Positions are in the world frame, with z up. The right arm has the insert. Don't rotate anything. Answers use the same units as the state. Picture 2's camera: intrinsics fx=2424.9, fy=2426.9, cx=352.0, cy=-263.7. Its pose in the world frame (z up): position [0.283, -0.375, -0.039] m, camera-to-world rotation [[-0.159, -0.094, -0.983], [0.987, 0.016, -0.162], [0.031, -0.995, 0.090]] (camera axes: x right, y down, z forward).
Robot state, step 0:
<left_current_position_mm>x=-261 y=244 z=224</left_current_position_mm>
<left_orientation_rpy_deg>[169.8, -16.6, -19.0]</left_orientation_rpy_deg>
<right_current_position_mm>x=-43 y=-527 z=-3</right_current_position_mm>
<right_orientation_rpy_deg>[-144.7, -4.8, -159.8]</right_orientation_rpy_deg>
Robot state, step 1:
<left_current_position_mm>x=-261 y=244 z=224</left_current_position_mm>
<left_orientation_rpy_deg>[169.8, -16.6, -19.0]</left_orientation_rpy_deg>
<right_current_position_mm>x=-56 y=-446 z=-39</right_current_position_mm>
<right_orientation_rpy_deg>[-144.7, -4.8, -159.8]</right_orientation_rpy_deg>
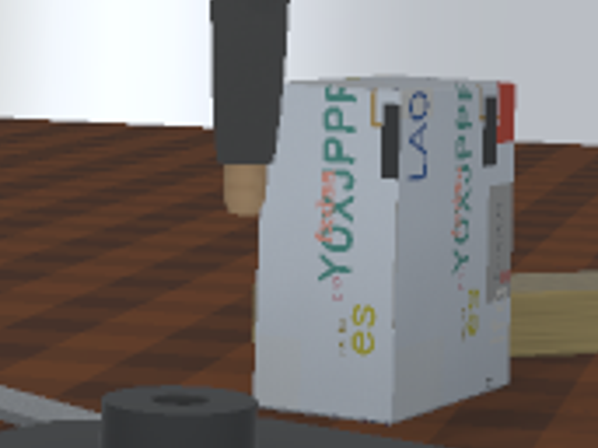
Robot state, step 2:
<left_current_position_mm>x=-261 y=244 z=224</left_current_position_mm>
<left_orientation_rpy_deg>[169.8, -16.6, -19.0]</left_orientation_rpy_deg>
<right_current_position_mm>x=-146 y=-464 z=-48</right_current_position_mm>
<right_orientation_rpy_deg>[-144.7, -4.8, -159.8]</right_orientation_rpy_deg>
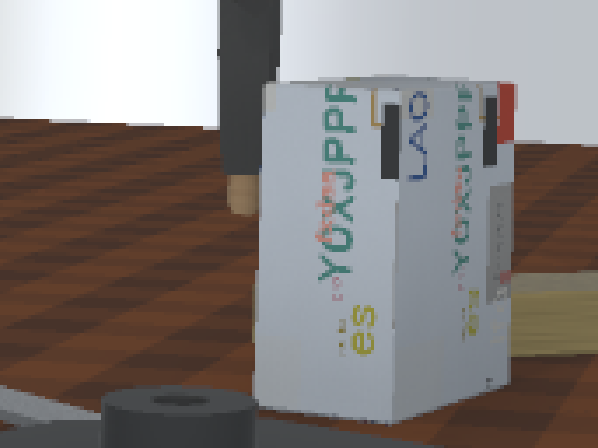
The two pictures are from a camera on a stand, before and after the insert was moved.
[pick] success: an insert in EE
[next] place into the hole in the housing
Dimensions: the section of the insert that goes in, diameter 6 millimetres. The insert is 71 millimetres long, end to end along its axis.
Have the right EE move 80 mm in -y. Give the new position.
x=-146 y=-544 z=-48
